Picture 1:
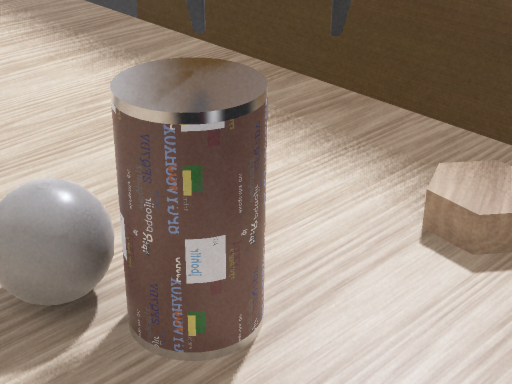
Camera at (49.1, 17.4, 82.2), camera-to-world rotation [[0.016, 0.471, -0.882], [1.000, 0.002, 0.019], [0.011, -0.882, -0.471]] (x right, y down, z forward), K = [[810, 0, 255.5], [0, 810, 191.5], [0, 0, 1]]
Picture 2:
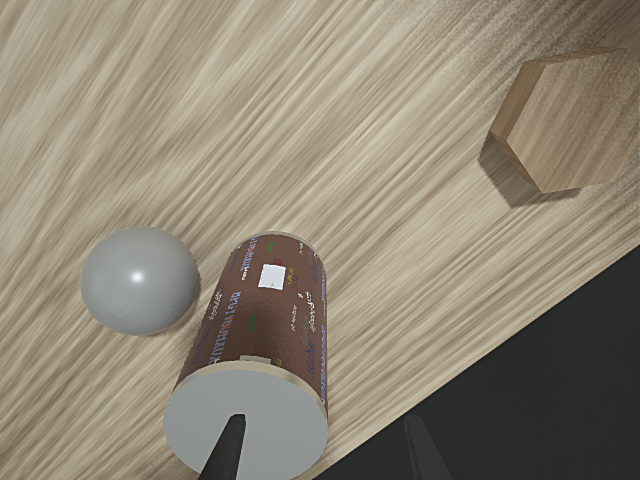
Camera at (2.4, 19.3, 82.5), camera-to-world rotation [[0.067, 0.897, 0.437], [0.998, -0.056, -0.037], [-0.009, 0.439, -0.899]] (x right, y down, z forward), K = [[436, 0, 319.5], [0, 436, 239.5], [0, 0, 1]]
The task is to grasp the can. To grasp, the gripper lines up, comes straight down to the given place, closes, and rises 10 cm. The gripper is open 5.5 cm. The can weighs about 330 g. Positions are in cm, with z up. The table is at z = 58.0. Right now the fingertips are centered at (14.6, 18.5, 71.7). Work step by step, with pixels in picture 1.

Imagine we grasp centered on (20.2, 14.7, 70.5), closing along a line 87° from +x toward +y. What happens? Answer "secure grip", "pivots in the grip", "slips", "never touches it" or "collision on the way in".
Open fingertips: (99, 104) and (242, 108)
Their height above the table: 12.5 cm
Way in: clear.
Between the pads: nothing. They close 0.3 cm short of it.
Answer: never touches it
